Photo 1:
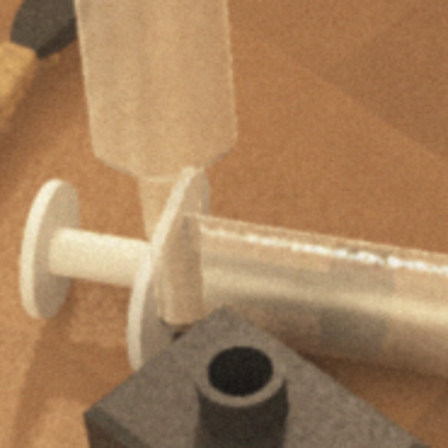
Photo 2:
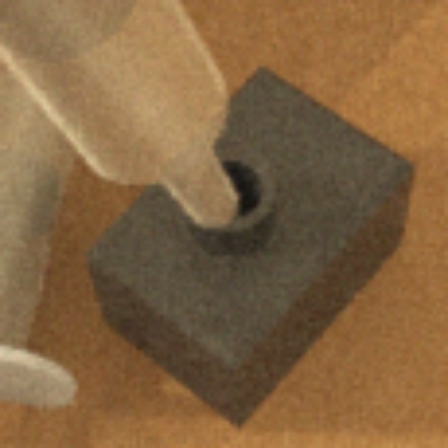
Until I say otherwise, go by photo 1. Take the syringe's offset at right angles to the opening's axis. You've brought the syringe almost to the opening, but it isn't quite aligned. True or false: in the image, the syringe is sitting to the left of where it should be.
True
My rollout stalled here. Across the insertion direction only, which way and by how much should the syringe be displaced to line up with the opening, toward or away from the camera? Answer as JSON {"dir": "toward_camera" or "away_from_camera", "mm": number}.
{"dir": "toward_camera", "mm": 2.3}
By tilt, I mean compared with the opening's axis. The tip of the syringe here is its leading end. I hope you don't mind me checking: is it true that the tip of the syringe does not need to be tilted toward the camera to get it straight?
Yes
